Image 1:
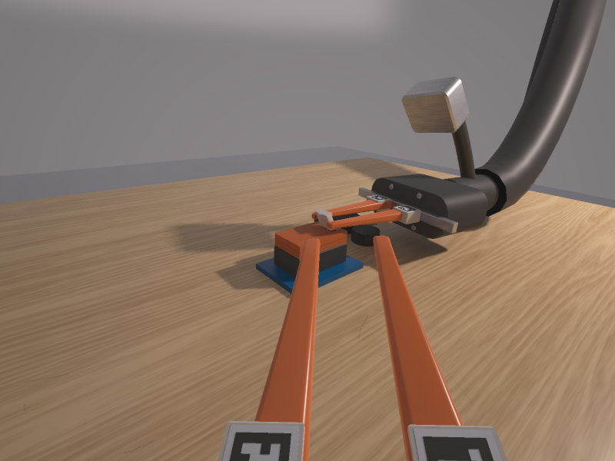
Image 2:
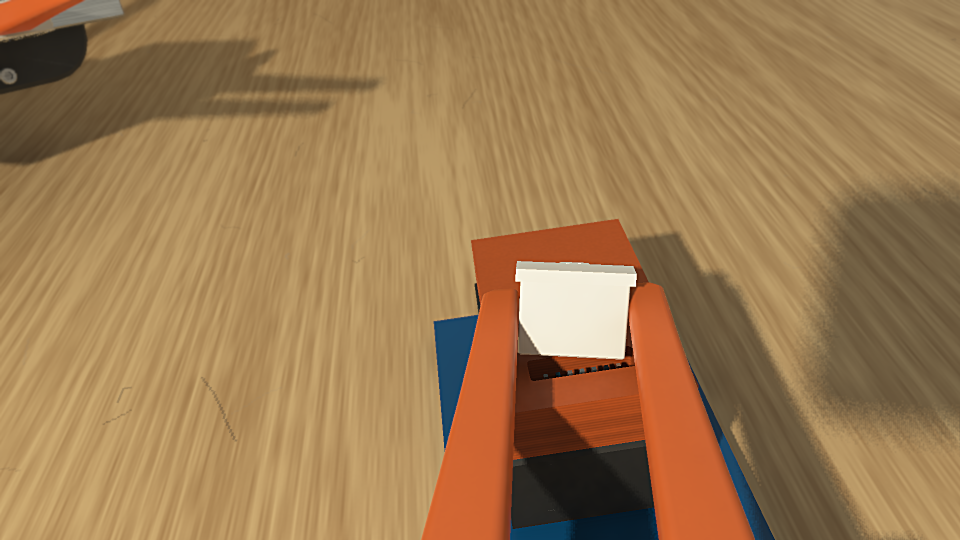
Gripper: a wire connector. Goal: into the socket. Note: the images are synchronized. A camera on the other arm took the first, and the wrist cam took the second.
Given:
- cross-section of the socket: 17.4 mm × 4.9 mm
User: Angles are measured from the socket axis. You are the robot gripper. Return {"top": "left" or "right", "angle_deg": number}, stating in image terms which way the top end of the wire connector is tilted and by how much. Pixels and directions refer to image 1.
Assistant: {"top": "left", "angle_deg": 20}
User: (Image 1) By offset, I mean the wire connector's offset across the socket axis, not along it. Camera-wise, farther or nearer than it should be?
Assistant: Nearer
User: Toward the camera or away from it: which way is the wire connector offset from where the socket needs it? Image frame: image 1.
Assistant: Toward
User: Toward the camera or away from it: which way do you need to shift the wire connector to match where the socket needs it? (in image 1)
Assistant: Away
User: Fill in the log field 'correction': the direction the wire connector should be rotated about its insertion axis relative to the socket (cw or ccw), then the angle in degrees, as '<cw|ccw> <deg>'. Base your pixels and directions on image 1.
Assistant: ccw 10
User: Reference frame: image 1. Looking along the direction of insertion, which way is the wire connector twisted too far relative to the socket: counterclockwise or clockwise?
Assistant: clockwise
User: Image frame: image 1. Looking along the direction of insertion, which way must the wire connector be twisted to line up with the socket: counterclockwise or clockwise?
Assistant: counterclockwise
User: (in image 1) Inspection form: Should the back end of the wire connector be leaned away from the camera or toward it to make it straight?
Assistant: The back end should be leaned 8° away from the camera.
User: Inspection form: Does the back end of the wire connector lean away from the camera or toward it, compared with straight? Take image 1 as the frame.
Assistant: The back end leans 8° toward the camera.
